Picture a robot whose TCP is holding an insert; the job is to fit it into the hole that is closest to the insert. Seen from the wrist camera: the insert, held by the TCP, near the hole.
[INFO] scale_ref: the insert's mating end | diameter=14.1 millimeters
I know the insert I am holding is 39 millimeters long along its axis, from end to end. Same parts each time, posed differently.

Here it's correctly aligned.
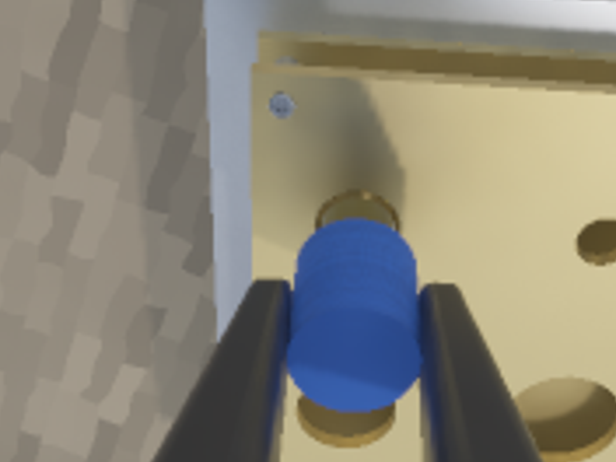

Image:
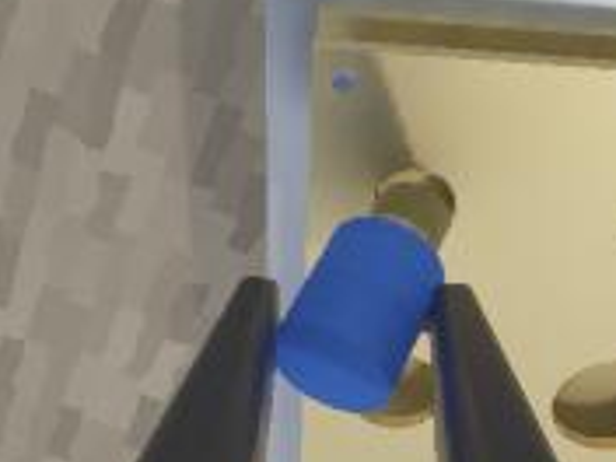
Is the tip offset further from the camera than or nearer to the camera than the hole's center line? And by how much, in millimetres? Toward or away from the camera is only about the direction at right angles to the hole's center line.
nearer, 2 mm
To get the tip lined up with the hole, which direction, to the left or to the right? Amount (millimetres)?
0 mm
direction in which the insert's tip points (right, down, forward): [0.38, -0.75, 0.54]
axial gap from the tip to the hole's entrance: 4 mm

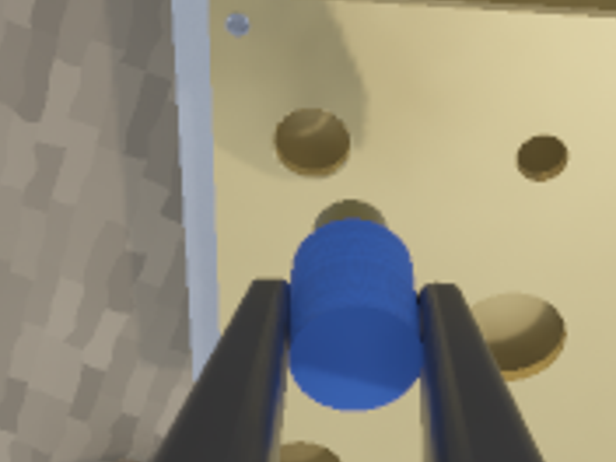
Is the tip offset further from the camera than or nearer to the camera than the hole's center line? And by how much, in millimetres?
further, 4 mm
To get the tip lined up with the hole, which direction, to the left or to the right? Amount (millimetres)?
left, 9 mm
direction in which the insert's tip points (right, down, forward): [-0.04, -0.63, 0.77]
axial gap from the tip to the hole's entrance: 24 mm

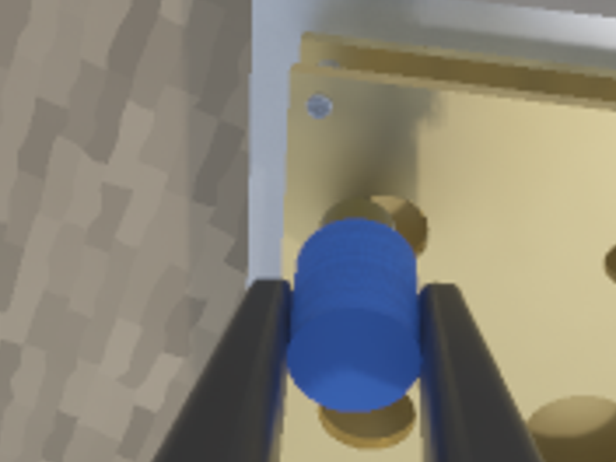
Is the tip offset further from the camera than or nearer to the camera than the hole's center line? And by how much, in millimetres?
nearer, 1 mm
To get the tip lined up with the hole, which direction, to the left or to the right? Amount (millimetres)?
right, 6 mm
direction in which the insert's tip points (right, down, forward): [0.00, -0.65, 0.76]
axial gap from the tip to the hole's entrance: 2 mm

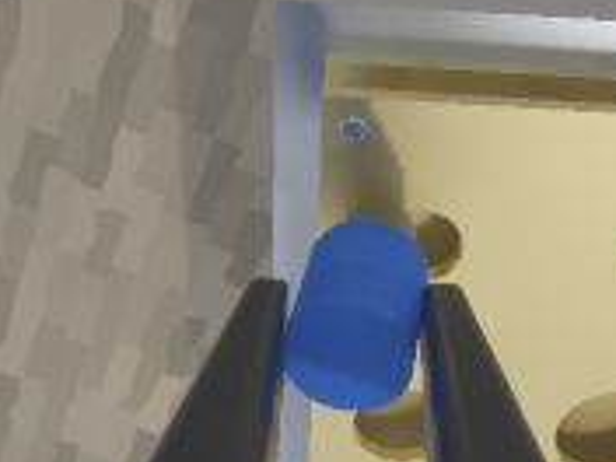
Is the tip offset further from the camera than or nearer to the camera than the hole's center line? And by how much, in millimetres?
nearer, 5 mm
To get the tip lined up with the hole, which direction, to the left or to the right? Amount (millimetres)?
right, 8 mm
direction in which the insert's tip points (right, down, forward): [0.12, -0.63, 0.76]
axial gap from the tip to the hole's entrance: 1 mm
